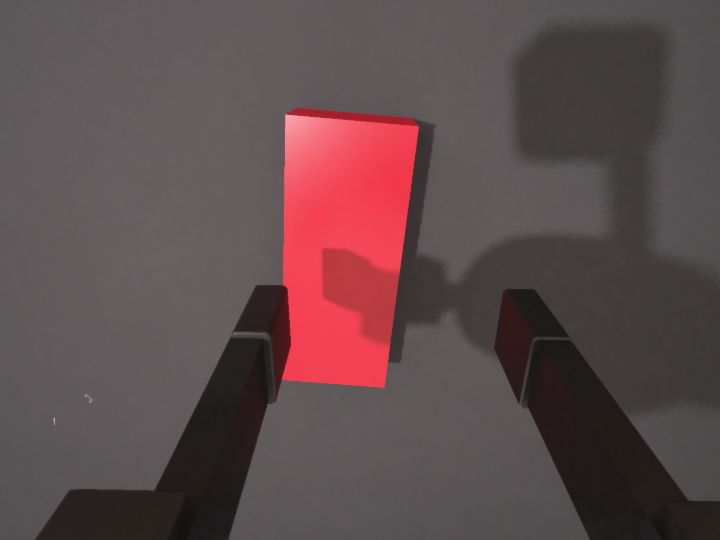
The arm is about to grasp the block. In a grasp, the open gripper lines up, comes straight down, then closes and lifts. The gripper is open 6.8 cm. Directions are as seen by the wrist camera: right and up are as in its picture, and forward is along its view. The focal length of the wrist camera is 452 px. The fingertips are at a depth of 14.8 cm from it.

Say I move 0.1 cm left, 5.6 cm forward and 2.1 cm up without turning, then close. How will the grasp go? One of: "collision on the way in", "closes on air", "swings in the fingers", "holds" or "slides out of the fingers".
collision on the way in
